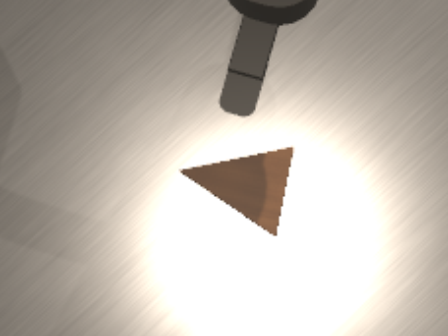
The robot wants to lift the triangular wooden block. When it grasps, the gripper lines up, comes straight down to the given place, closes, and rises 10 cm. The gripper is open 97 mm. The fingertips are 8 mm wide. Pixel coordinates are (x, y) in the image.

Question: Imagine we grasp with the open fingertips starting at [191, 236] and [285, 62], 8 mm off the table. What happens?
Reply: It's held firmly, and lifts cleanly.
